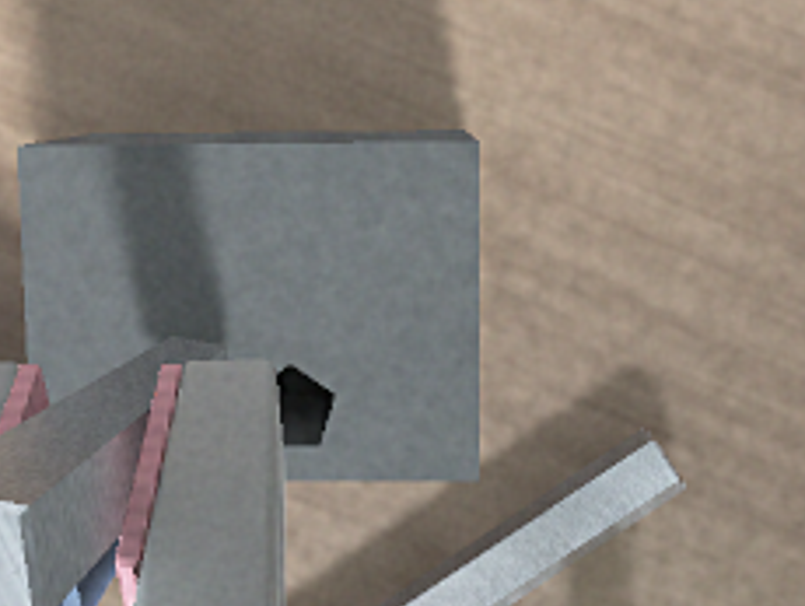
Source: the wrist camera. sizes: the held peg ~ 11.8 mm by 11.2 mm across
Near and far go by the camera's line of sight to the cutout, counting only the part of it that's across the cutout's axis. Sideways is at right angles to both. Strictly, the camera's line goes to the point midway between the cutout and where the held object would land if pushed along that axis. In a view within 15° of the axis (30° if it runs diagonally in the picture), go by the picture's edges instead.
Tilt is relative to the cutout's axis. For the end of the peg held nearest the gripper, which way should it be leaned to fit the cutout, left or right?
right

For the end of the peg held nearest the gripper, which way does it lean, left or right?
left

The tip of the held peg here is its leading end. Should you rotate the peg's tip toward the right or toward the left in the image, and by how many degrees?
Toward the left, 3°

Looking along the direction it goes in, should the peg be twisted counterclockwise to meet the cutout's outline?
No.

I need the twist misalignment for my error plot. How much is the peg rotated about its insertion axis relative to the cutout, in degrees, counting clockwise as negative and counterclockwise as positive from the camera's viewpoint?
25°

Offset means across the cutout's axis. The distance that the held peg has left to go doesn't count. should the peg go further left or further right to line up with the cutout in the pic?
further right

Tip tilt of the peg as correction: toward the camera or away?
As correction, the tip should be tilted 5° toward the camera.

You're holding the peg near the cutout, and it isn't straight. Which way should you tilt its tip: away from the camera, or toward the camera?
toward

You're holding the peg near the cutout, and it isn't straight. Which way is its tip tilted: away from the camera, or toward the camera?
away
